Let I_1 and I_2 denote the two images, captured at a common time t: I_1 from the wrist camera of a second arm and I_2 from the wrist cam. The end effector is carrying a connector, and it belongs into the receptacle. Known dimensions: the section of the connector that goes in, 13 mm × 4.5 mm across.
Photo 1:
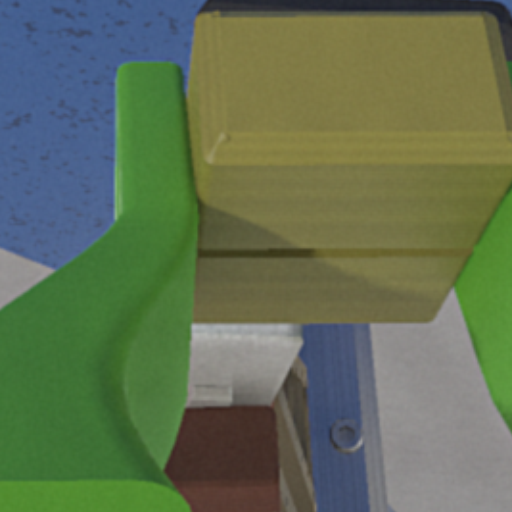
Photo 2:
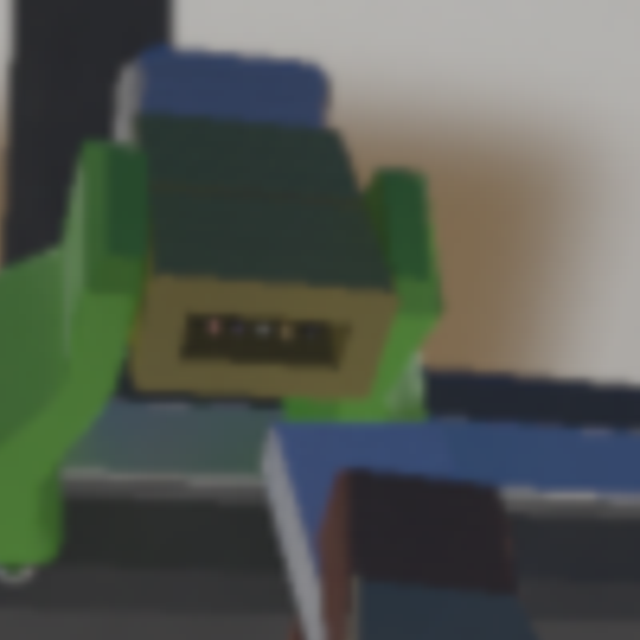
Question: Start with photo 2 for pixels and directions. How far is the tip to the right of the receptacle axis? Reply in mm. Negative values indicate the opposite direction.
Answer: +4.6

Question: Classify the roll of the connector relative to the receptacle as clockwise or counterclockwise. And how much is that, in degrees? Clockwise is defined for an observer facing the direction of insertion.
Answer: 1° counterclockwise

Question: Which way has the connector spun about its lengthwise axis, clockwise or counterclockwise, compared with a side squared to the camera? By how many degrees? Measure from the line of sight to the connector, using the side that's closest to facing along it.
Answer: 25° clockwise

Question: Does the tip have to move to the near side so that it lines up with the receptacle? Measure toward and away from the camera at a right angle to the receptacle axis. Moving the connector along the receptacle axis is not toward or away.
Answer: yes

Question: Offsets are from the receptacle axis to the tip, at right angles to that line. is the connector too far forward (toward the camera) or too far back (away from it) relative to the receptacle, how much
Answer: too far back, 2.0 mm
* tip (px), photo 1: (228,312)
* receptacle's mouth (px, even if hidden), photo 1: (302,255)
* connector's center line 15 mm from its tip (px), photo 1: (207,370)
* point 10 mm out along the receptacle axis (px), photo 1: (287,305)
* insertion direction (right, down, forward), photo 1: [0.01, -0.56, -0.83]
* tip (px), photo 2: (349,441)
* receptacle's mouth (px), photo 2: (265,341)
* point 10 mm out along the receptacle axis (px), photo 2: (283,425)
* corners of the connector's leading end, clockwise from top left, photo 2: (271,418), (437,419), (423,463), (261,463)
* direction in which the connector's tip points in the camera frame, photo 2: [-0.17, -0.72, 0.67]
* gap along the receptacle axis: 11.3 mm
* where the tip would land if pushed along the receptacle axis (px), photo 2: (324,346)
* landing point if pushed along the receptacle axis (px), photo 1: (240,256)

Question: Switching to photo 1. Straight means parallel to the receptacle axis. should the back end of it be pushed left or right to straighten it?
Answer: right
